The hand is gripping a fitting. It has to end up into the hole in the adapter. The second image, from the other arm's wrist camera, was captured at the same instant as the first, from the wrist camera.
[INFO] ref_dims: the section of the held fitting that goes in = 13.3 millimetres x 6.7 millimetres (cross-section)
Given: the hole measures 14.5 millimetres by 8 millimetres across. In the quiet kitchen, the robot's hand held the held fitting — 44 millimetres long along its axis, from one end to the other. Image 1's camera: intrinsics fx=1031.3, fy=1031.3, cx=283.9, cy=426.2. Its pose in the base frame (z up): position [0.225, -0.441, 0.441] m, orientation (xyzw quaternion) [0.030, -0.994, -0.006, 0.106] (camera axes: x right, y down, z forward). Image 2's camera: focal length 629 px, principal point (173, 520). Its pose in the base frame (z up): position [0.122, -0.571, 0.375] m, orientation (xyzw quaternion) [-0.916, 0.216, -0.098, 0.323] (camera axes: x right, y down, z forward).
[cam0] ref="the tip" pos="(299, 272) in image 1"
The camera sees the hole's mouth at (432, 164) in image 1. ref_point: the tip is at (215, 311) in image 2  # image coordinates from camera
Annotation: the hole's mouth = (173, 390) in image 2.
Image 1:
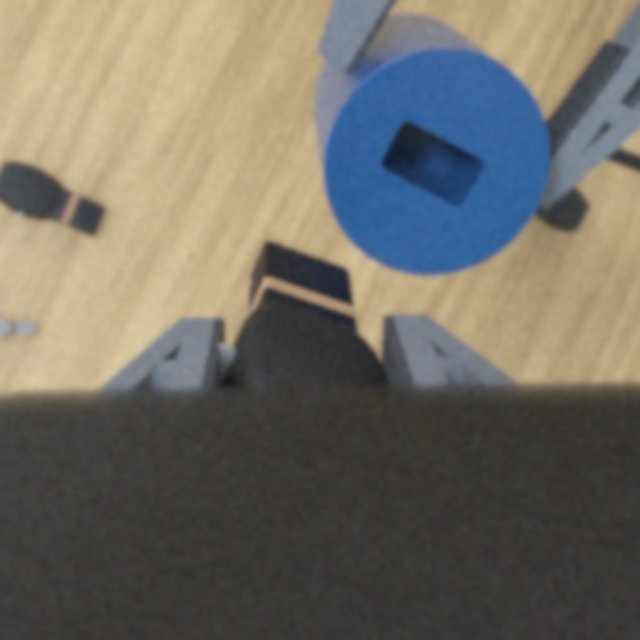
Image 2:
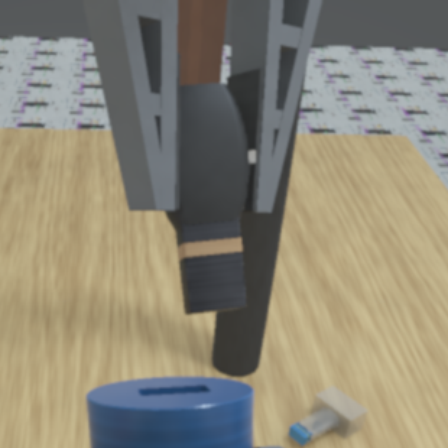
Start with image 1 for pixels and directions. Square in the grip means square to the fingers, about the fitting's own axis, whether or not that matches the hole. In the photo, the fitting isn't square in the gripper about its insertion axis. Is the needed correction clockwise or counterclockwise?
Counterclockwise
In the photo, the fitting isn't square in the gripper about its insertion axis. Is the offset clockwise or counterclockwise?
Clockwise
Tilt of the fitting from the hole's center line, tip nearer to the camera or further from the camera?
Nearer
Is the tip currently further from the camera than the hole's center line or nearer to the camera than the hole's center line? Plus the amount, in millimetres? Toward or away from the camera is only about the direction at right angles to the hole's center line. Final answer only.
5.9 mm further
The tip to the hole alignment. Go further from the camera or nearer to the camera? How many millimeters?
5.9 mm nearer
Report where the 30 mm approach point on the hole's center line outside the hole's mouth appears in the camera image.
(464, 219)
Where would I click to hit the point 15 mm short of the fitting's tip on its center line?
(302, 324)
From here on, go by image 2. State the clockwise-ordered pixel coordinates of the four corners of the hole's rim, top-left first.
(137, 388), (205, 385), (212, 391), (140, 396)
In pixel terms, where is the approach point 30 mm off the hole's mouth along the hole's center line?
(168, 230)
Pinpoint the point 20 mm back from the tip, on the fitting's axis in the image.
(205, 216)
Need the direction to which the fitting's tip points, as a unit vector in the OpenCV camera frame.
[0.12, 0.96, 0.26]
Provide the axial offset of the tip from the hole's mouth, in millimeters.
13.7
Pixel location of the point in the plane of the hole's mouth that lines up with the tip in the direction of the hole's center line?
(215, 371)
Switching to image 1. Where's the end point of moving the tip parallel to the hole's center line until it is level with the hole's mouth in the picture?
(297, 244)
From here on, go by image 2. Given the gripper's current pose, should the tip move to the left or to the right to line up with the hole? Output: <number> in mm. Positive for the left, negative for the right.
9.3
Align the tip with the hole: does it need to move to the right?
No
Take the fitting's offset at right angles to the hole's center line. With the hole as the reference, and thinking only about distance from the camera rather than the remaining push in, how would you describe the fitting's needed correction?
Closer to the camera
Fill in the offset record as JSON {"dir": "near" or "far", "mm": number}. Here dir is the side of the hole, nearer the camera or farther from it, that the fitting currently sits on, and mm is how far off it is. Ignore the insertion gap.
{"dir": "far", "mm": 22.0}
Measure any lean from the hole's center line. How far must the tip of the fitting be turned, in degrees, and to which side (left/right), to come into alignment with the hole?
5 degrees, left
